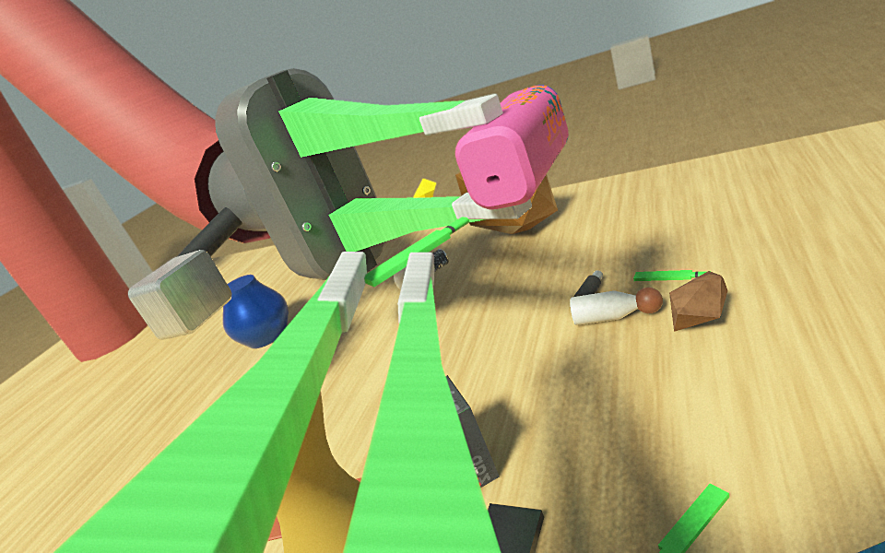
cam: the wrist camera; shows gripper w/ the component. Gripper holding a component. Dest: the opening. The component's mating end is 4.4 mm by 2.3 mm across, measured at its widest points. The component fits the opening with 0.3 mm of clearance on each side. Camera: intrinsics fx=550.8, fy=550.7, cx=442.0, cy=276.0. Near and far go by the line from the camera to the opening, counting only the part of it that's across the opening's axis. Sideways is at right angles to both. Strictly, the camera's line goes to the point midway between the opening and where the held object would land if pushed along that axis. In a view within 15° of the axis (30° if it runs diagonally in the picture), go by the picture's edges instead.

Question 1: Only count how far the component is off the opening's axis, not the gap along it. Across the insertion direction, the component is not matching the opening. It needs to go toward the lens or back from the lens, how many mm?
Toward the lens, 12.3 mm.
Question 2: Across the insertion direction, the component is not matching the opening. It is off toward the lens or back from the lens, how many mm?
Back from the lens, 12.3 mm.
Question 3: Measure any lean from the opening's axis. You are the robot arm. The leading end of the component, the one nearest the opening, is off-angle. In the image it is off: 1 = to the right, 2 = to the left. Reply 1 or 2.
1
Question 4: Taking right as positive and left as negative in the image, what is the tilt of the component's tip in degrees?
16°
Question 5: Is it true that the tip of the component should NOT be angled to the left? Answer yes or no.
no
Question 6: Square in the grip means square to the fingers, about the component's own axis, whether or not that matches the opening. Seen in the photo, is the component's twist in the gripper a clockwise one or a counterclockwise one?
It's a counterclockwise twist.
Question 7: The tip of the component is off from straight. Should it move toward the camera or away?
away
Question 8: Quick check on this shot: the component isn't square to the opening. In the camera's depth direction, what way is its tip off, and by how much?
Toward the camera, 25°
